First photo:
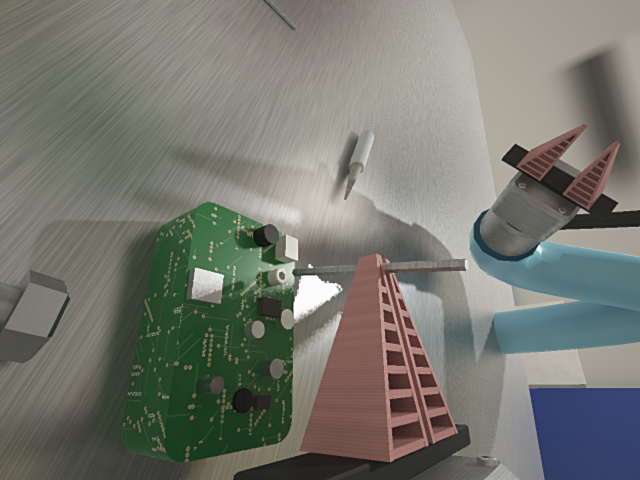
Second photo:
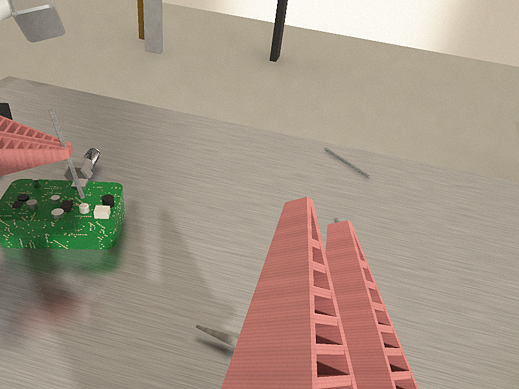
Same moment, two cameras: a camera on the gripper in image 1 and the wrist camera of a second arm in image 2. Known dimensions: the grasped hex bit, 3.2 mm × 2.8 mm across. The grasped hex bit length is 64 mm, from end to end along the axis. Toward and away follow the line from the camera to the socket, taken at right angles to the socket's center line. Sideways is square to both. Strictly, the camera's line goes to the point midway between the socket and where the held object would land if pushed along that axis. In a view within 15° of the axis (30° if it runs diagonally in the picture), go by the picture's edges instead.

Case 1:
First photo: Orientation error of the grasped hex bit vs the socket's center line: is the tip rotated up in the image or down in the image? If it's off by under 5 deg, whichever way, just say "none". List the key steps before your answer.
Tip at [294, 272]
50 mm back along its center line: [417, 266]
If it were straight, that would be at [420, 238]
The difference has a component of 25.6 px down in the image
At about 3.49 px/mm, that's 25.6 / 3.49 = 7.3 mm
Its rear end leans asin(7.3 / 50) = 8° that way, so its tip points up in the image
Answer: up
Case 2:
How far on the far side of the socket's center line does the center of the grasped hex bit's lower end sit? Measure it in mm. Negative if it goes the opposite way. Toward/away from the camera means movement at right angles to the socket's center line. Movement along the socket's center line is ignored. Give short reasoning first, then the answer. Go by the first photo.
The first photo: tip at [294, 272], socket at [282, 275]
The second photo: tip at [82, 197], socket at [83, 205]
Let g be the gap along the axis, d the offset away from the first photo's camera, and s the offset downward in the first photo
s ≈ 0.0 mm
In the first photo it looks 4.8 mm out along the axis: 0.74 g + 0.68 d = 4.8
In the second photo it looks 5.3 mm out along the axis: 0.8 g - 0.59 d - 0.06 s = 5.3
Solving: g = 6.6 mm, d = -0.1 mm
Answer: -0.1
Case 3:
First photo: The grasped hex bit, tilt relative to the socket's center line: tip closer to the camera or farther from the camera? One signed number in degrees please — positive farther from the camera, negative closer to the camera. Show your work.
If it were straight, the grasped hex bit would be seen about 50° from end-on
It's seen about 43° from end-on
Its rear end leans 50 - 43 = 7° closer to the camera, so its tip points farther from the camera
Answer: +7
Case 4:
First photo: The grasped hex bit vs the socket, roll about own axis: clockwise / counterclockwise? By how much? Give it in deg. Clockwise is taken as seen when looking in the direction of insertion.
Unclear from this view: probably between 7 deg clockwise and 35 deg counterclockwise. A closer look or another angle would help.
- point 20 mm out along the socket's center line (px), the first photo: [322, 264]
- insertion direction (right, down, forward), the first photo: [-0.79, 0.24, 0.56]
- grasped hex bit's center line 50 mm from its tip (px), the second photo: [58, 130]
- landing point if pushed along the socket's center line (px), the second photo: [83, 205]
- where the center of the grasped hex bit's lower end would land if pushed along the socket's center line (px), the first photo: [282, 275]
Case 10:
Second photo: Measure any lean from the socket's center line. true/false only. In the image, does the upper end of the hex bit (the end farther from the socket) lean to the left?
true
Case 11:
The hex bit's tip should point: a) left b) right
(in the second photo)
a
